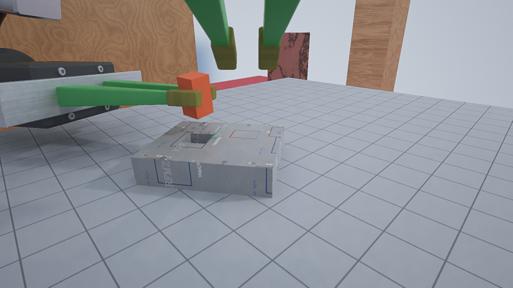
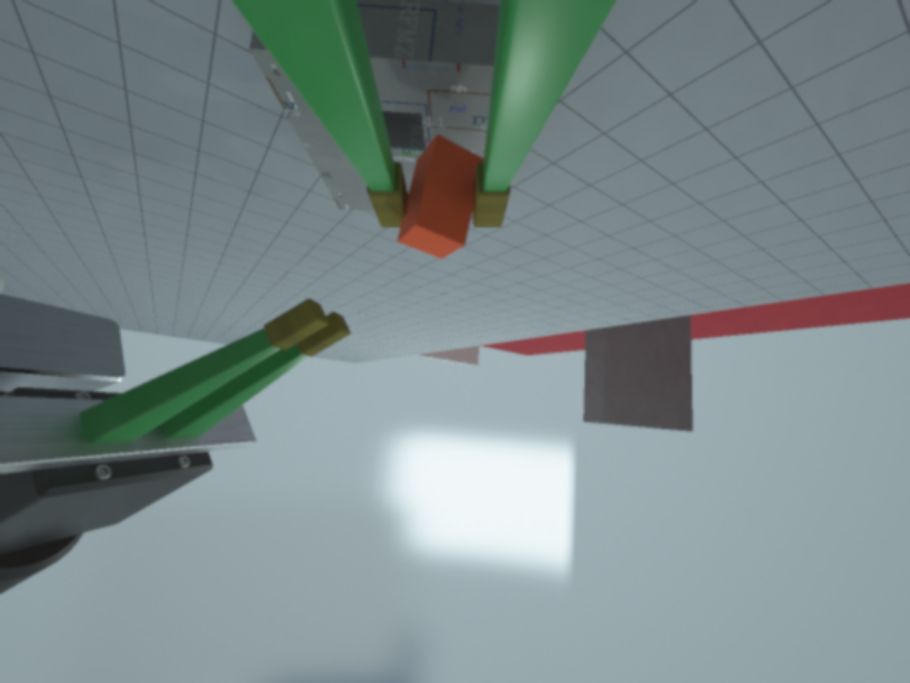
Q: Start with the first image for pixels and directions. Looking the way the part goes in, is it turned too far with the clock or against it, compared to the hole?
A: With it
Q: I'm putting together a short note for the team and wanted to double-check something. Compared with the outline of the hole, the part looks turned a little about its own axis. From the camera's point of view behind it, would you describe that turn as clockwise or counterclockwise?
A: Clockwise
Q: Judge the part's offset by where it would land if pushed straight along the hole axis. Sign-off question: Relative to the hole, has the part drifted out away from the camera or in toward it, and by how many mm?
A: Out away from the camera, 17 mm
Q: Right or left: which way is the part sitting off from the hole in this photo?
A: right
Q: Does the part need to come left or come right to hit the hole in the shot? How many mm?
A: Left, 2 mm
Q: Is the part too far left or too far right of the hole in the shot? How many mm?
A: Right, 2 mm
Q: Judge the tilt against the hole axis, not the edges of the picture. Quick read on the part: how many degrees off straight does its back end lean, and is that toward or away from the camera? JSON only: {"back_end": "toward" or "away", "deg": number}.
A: {"back_end": "toward", "deg": 6}
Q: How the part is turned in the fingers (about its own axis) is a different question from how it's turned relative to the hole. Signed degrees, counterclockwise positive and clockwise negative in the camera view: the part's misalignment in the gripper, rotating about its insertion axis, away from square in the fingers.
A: -28°
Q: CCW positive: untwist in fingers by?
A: +28°
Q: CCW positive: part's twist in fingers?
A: -28°
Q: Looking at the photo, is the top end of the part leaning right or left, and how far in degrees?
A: Left, 3°
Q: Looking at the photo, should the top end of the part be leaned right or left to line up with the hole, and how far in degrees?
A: Right, 3°
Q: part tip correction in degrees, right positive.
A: -3
